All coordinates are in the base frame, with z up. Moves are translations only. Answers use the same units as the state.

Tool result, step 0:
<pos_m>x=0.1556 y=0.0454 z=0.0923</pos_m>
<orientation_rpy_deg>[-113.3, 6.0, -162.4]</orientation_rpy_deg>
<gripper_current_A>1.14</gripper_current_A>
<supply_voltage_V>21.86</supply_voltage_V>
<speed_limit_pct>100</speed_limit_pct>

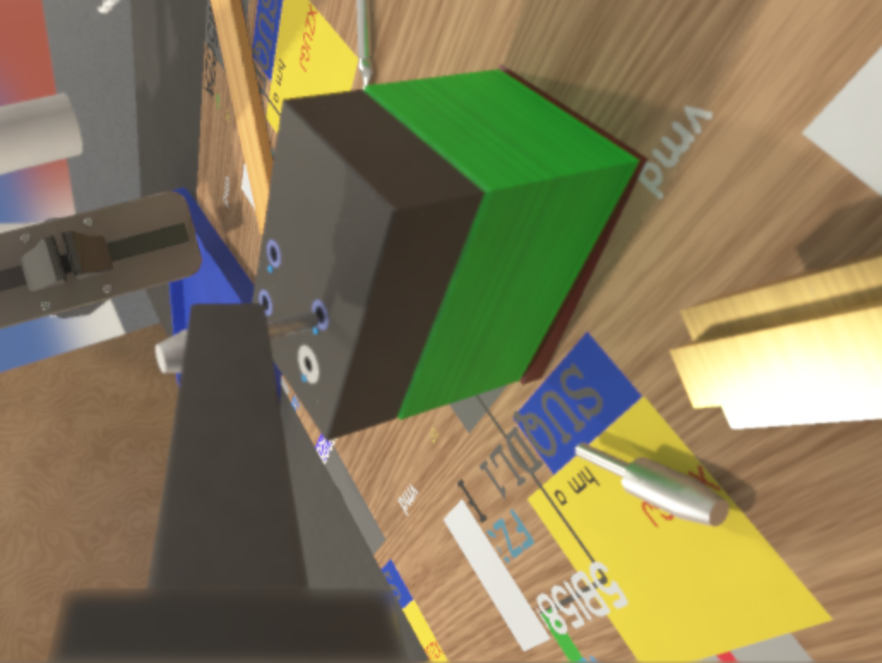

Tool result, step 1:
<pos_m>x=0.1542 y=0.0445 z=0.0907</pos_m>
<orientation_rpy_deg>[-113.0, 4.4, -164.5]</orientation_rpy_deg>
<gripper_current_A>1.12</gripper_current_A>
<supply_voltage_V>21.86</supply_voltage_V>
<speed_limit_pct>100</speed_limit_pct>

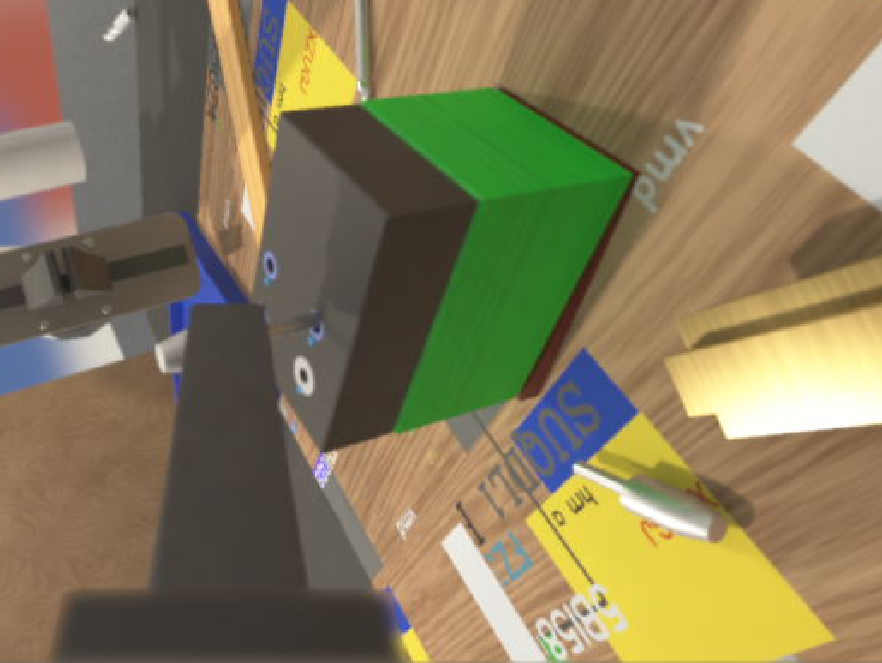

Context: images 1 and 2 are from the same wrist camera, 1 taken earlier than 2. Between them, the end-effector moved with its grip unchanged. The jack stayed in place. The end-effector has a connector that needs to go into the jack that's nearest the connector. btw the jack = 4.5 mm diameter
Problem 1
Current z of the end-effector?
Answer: 0.0907
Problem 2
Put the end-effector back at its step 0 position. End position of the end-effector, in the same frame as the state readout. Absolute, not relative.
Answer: x=0.1556 y=0.0454 z=0.0923
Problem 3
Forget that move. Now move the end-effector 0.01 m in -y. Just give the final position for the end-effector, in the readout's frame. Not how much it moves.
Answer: x=0.1542 y=0.0345 z=0.0907
